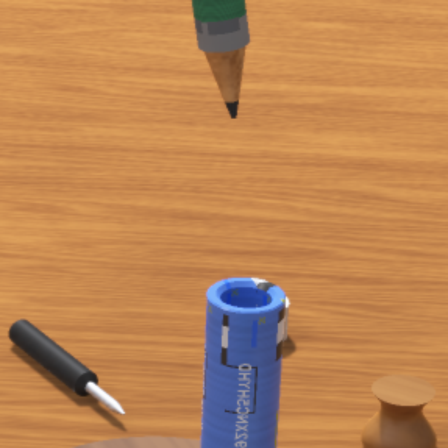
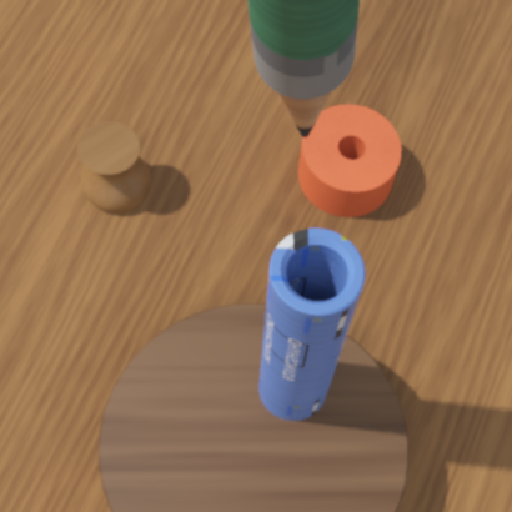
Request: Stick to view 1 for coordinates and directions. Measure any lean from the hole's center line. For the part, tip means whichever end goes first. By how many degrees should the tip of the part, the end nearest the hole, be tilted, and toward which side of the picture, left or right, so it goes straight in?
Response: 10° to the left
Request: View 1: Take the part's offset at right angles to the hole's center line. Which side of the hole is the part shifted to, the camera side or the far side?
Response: The far side, 4.9 mm.
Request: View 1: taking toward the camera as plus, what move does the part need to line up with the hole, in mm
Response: +4.9 mm
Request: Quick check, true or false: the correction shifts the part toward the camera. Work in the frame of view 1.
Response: True
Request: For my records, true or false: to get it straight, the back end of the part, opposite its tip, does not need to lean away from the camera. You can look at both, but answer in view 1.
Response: True
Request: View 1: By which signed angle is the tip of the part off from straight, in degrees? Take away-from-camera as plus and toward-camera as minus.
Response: -2°
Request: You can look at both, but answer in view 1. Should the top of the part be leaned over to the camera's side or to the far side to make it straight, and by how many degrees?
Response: To the camera's side, 2 degrees.
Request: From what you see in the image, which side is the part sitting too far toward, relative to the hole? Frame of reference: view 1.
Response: The left
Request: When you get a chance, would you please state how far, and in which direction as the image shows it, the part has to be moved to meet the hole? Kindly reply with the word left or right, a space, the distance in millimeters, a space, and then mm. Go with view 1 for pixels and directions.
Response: right 5.2 mm
